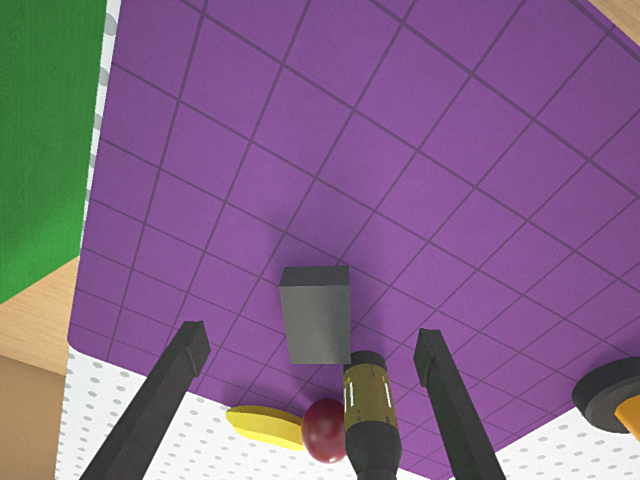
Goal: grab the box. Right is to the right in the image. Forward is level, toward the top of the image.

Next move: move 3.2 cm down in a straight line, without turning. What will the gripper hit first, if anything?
Nothing
